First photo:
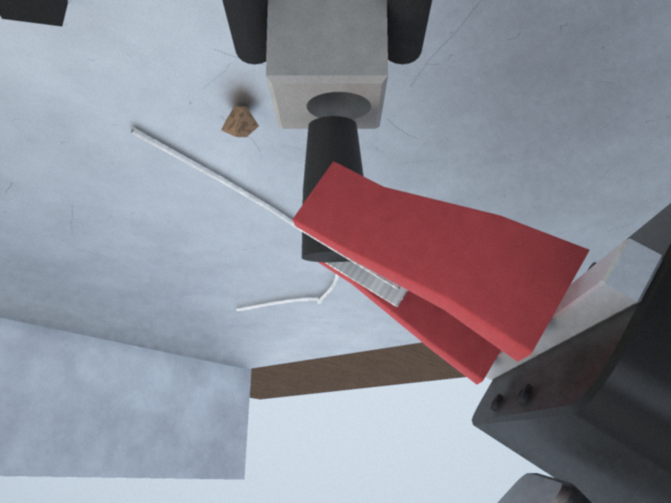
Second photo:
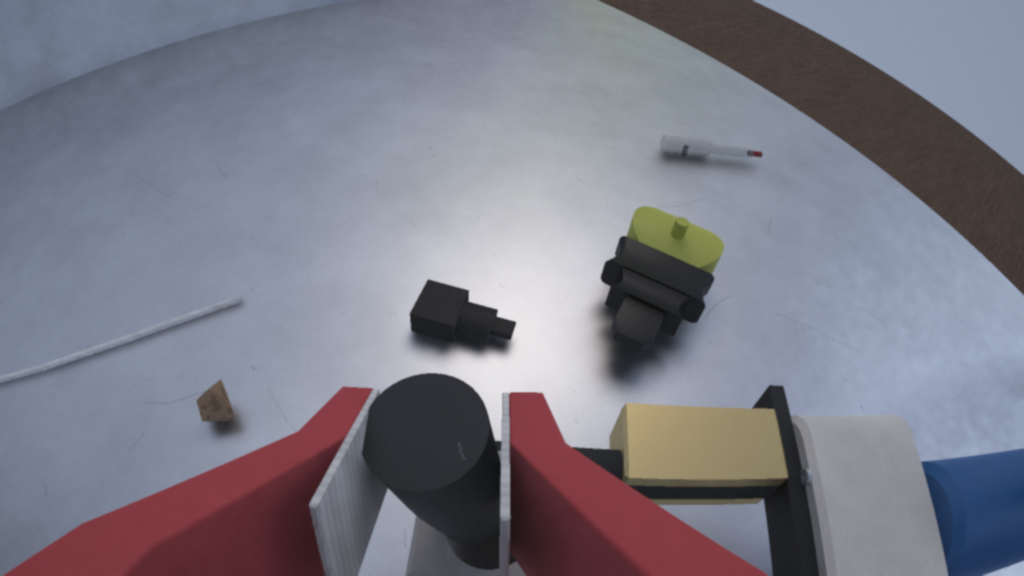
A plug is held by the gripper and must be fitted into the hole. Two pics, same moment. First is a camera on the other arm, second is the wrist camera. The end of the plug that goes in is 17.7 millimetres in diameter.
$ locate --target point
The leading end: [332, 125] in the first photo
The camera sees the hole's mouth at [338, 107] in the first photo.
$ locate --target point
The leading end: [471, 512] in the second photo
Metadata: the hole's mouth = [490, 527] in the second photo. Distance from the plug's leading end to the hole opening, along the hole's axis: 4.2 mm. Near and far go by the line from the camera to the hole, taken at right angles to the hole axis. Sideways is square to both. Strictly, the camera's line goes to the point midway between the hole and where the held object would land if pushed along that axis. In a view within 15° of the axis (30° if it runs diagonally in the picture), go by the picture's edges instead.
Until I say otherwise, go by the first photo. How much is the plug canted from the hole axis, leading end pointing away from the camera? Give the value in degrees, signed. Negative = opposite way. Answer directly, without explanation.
-2

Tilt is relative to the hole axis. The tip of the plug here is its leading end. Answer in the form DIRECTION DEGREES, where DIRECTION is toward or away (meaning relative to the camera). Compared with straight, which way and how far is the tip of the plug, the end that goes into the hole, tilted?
toward 2

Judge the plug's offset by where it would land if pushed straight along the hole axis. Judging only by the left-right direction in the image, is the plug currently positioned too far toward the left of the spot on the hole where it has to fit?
Yes

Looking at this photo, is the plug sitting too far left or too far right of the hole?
It's sitting too far left.

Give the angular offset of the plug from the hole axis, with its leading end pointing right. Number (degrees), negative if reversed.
-1

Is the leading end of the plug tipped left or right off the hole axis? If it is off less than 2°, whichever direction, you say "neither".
neither

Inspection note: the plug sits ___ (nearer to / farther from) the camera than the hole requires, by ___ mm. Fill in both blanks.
Farther from, 3.4 mm

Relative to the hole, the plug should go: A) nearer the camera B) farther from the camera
A
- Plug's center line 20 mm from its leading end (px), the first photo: [334, 193]
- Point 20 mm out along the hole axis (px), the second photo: [476, 494]
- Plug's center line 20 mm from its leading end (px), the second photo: [450, 477]
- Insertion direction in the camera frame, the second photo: [0.10, 0.70, 0.71]
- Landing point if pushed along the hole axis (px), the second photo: [474, 518]
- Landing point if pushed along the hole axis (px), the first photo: [332, 112]

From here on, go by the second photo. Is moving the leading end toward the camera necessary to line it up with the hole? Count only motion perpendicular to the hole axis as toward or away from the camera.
Yes

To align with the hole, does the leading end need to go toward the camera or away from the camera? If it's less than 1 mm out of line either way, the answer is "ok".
Toward
